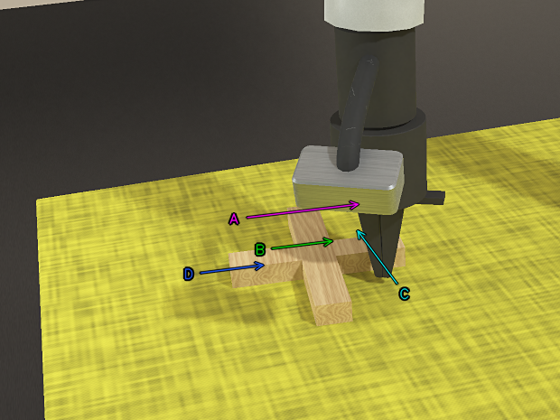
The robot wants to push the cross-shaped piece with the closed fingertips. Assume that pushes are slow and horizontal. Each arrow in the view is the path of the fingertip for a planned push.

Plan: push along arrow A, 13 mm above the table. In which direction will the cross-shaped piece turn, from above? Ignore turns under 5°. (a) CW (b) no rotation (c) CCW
a

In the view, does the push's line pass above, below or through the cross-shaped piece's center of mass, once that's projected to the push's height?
Above it

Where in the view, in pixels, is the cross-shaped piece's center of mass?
[317, 259]

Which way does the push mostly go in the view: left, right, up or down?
right

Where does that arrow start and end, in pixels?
From [247, 217] to [357, 204]
